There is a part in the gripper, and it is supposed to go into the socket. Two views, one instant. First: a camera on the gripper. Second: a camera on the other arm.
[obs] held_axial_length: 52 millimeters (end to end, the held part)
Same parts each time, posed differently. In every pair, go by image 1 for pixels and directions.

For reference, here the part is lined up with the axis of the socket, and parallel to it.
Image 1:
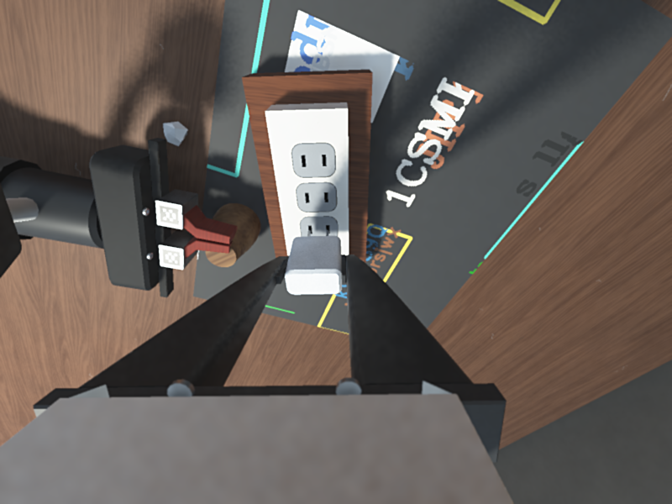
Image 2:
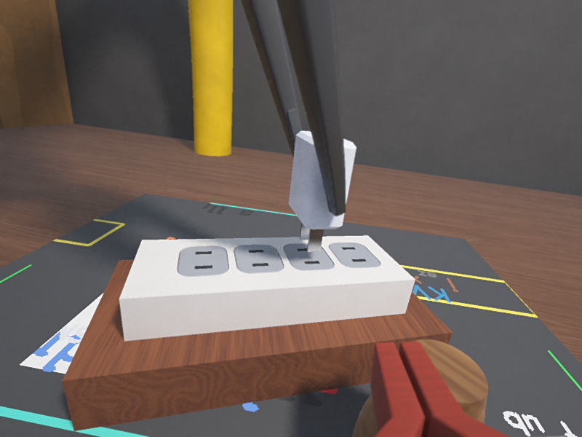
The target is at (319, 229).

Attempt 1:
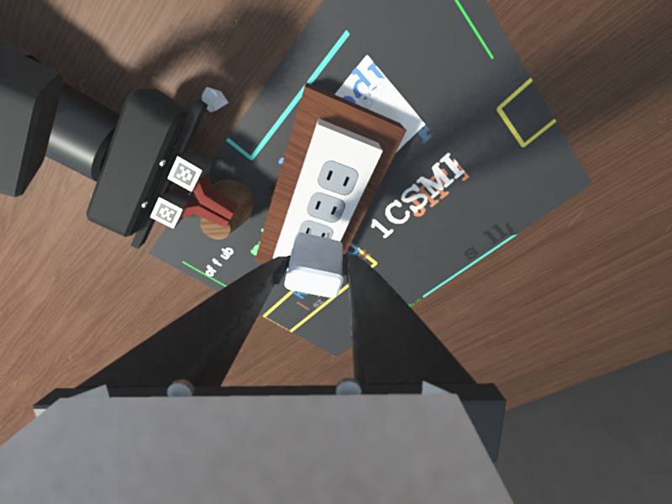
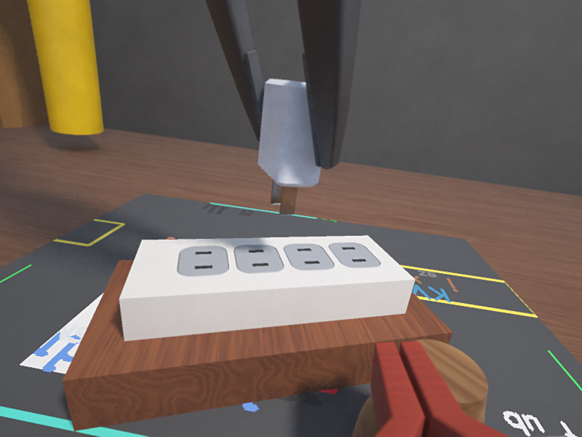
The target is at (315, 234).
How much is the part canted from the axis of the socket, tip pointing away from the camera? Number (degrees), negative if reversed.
-0.9
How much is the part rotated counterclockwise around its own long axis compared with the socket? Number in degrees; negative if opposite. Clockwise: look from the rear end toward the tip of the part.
6.5
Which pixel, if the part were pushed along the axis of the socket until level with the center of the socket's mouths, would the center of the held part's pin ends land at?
(319, 216)
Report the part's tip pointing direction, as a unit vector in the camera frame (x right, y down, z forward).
[0.01, -0.59, 0.81]

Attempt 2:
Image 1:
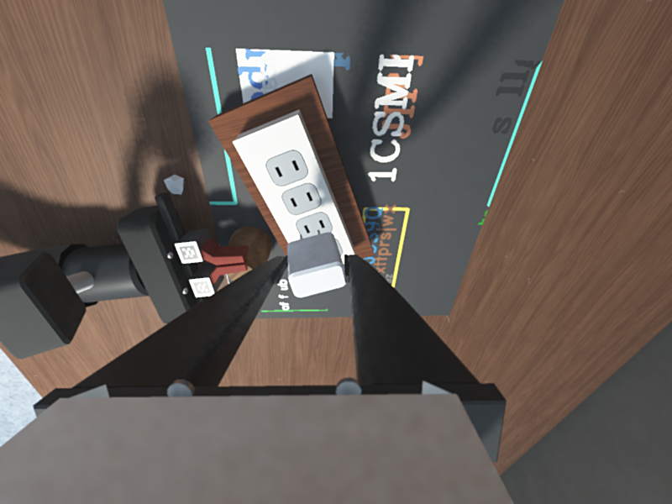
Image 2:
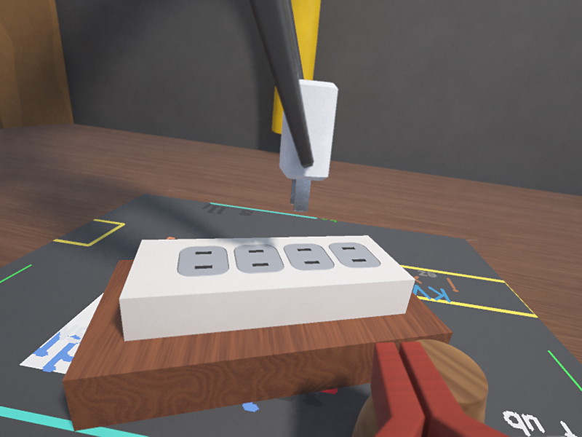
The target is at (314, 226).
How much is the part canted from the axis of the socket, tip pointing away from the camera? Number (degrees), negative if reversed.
2.2
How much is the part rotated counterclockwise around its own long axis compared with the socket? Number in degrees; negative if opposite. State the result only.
-8.7
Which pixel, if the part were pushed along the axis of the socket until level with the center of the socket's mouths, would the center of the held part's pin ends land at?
(311, 218)
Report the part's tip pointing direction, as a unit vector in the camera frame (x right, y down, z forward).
[-0.16, -0.54, 0.82]
